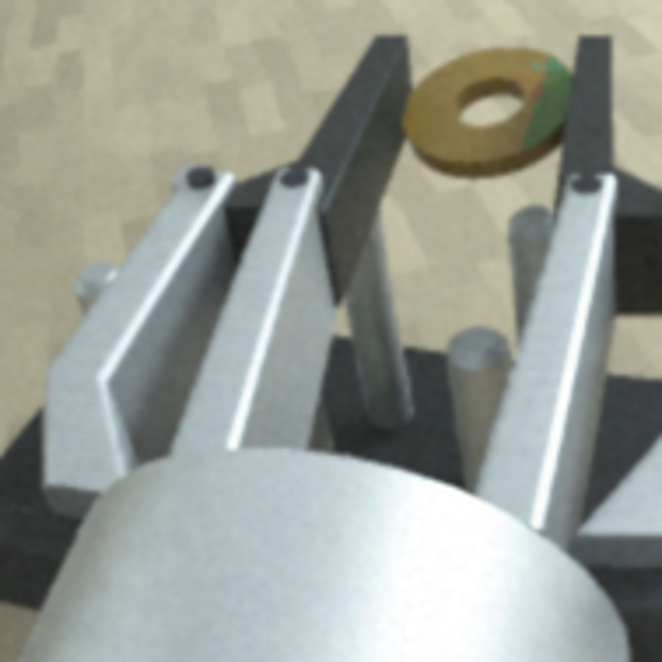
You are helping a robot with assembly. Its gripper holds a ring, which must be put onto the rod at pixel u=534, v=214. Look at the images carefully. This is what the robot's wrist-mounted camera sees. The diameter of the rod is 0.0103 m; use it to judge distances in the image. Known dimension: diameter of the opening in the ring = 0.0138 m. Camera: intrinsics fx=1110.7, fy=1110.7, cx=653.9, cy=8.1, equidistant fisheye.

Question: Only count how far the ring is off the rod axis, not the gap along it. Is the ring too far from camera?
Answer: Yes

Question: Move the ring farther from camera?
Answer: No

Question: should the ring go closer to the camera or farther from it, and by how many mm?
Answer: closer to the camera, 13.1 mm

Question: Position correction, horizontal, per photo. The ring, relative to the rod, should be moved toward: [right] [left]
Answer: Right

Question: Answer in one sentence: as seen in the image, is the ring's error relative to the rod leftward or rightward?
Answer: Its error is leftward.

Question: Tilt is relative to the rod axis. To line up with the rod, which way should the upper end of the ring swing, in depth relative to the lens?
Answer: Away from the lens

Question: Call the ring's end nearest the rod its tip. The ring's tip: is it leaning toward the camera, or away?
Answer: away

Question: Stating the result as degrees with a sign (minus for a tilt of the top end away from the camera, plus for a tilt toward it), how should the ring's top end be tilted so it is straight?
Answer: -11°

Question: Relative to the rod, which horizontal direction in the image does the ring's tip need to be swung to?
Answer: Left
